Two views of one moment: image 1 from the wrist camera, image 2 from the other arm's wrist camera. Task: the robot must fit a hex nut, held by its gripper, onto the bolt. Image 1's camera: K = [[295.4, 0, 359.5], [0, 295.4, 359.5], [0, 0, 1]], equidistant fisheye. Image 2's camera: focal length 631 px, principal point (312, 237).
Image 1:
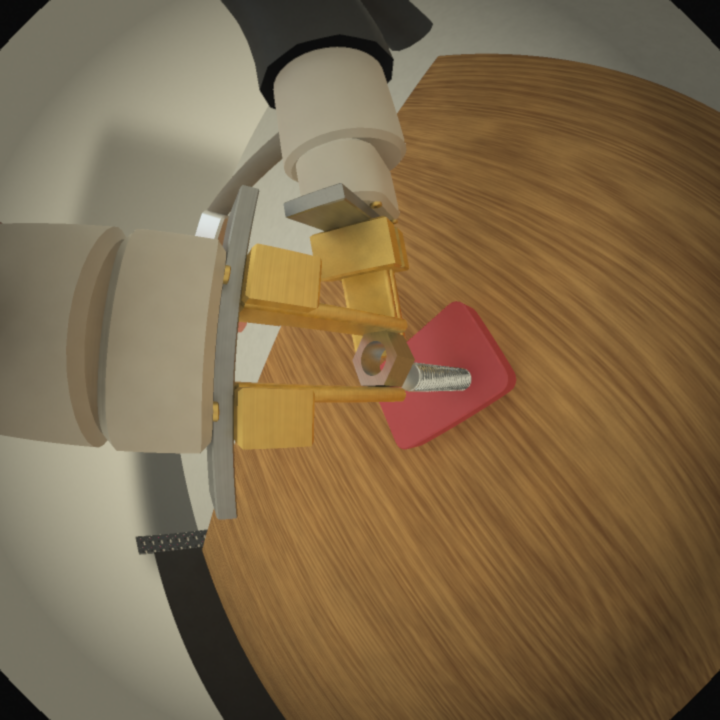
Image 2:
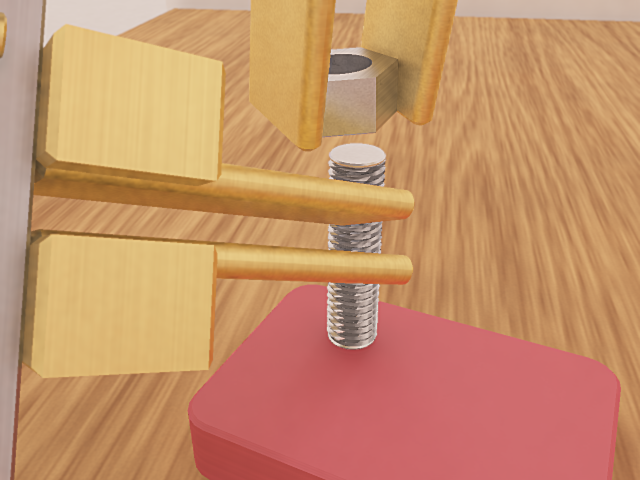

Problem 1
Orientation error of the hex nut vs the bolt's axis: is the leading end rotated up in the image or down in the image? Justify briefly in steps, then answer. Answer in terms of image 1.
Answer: Leading end at (391, 362)
10 mm back along its center line: (373, 358)
If it were straight, that would be at (373, 360)
The difference has a component of 1.8 px up in the image
At about 2.82 px/mm, that's 1.8 / 2.82 = 0.6 mm
Its rear end leans asin(0.6 / 10) = 3° that way, so its leading end points down in the image
So: Down
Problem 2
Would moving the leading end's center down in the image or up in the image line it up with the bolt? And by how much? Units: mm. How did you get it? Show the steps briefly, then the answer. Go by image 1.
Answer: Leading end at (391, 362), bolt at (408, 376)
Gap along the axis ≈ 9.0 mm
Pushed straight on, it lands at (406, 363)
Its miss has a component of 12.7 px up in the image
Scale that way ≈ 2.5 px/mm
Offset = 12.7 / 2.5 = 5.1 mm
So: Down, 5.1 mm
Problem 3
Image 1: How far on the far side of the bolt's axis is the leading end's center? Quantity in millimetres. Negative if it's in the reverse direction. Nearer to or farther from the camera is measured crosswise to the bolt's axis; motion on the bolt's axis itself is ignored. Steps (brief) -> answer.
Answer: Image 1: leading end at (391, 362), bolt at (408, 376)
Image 2: leading end at (339, 116), bolt at (357, 153)
Let g be the gap along the axis, d the offset away from image 1's camera, and s the offset downward in image 1
s ≈ -5.1 mm
In image 1 it looks 6.6 mm out along the axis: 0.61 g + 0.79 d + 0.03 s = 6.6
In image 2 it looks 6.8 mm out along the axis: 0.93 g - 0.32 d + 0.19 s = 6.8
Solving: g = 8.9 mm, d = 1.7 mm
So: 1.7
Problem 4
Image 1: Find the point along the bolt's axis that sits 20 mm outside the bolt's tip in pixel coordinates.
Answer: (373, 374)
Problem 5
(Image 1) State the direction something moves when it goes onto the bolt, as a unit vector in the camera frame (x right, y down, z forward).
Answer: [0.73, 0.08, 0.68]
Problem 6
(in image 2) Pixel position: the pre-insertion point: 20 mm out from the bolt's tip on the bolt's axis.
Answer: (360, 53)
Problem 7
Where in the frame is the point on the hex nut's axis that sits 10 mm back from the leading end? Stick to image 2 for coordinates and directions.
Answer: (337, 64)
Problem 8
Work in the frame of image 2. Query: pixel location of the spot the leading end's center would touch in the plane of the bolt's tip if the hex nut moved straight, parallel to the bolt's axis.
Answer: (339, 160)
